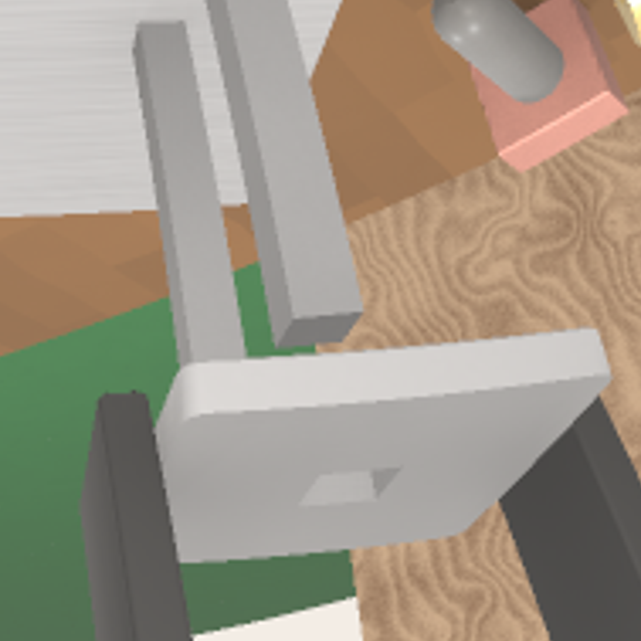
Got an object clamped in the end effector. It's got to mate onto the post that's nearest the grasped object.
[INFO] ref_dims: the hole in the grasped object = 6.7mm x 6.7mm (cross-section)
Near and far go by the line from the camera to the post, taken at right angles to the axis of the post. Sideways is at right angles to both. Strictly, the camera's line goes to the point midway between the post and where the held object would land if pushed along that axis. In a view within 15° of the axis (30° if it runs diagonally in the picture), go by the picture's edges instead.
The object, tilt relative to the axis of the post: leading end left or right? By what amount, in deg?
0°

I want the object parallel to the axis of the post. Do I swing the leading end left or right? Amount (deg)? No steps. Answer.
0°

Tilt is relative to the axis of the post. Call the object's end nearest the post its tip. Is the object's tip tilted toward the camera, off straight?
No.

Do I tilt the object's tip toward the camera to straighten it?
Yes.
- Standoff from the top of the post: 9.7 mm

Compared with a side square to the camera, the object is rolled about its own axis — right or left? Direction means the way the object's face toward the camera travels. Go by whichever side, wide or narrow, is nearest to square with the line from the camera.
Right
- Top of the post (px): (318, 330)
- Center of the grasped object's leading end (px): (341, 441)
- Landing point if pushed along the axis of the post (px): (321, 331)

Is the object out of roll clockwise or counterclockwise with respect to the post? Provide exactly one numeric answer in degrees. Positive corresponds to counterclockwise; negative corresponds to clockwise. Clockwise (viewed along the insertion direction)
0

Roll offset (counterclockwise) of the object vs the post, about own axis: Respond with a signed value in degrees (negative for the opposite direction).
0
